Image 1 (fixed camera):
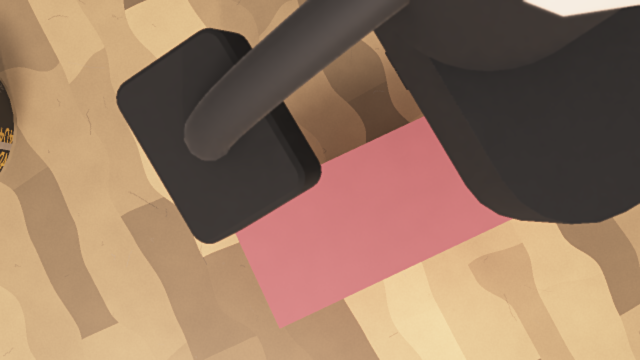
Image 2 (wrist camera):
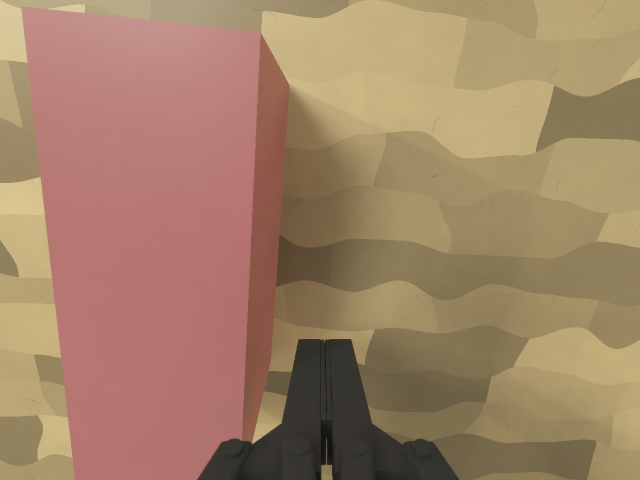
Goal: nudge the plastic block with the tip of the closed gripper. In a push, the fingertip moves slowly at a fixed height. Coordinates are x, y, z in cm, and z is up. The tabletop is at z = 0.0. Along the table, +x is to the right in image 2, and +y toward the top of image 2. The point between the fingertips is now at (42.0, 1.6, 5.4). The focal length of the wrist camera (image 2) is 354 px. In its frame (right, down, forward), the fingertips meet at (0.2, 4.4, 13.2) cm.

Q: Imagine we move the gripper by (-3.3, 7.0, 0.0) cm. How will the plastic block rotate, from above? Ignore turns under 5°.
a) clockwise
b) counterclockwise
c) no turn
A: b

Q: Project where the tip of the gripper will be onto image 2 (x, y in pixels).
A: (222, 167)

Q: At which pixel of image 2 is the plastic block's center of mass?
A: (198, 257)

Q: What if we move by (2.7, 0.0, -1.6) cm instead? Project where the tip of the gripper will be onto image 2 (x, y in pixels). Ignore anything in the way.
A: (389, 335)

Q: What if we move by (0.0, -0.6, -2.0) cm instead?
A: (324, 342)

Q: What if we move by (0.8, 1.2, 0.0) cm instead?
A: (347, 329)

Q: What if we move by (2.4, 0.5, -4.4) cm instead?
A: (373, 295)

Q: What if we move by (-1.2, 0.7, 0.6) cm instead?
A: (290, 350)

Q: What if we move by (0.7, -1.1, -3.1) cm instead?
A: (338, 338)

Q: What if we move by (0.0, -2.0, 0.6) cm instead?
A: (324, 413)

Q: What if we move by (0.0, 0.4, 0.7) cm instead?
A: (325, 358)
